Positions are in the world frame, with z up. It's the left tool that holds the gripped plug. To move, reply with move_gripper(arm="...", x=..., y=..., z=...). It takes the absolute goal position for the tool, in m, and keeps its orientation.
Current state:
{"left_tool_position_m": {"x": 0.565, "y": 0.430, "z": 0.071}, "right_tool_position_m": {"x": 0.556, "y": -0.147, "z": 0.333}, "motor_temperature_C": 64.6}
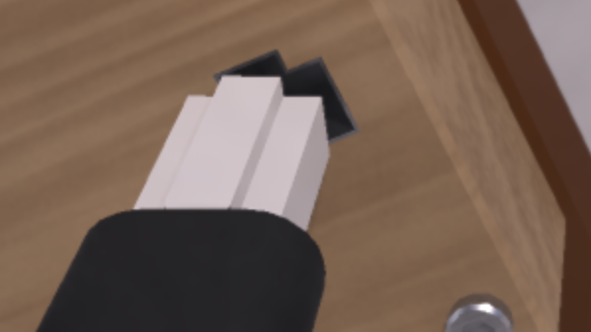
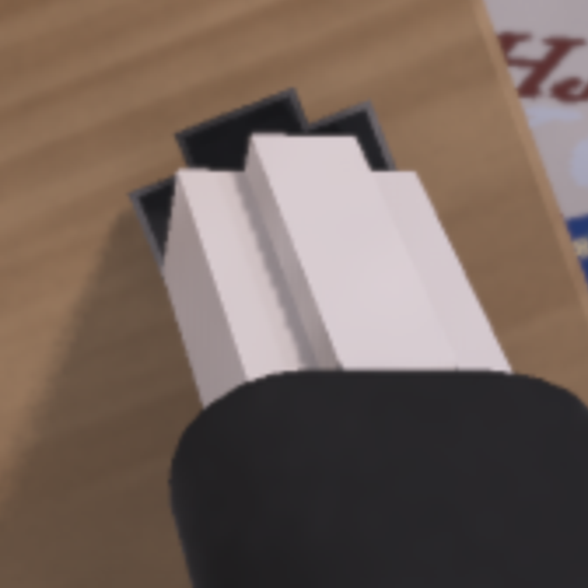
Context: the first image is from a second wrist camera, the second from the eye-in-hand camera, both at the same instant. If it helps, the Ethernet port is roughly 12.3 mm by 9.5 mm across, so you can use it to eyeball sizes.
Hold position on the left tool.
move_gripper(arm="left", x=0.565, y=0.430, z=0.071)
